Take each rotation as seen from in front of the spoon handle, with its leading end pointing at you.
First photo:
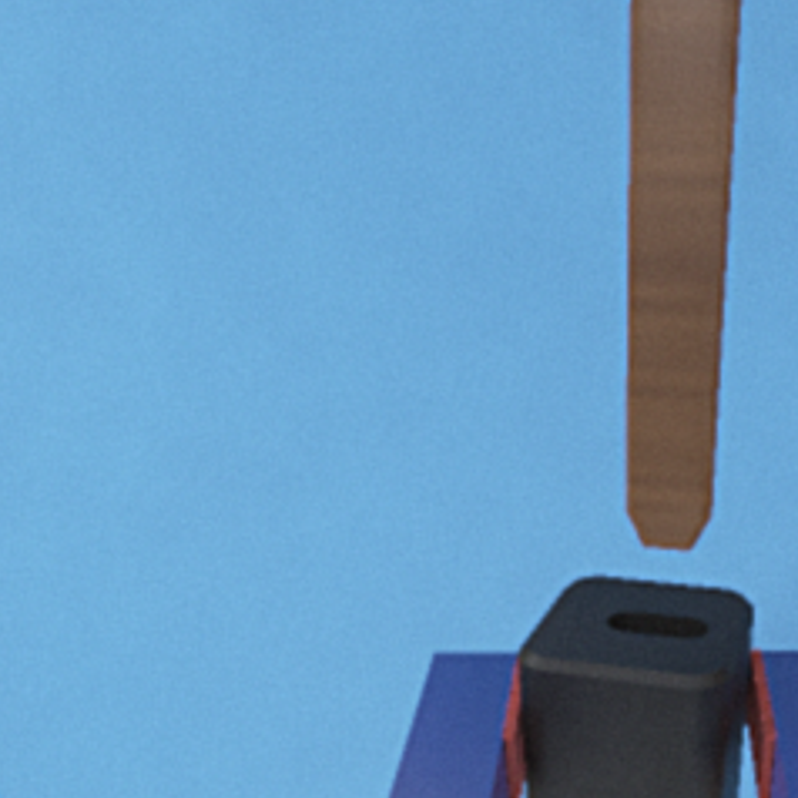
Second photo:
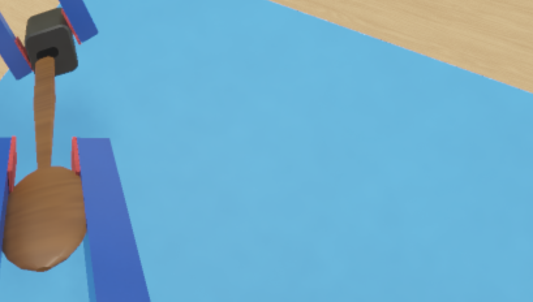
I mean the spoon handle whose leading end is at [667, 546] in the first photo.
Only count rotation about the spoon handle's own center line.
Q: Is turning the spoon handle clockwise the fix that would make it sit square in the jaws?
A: no
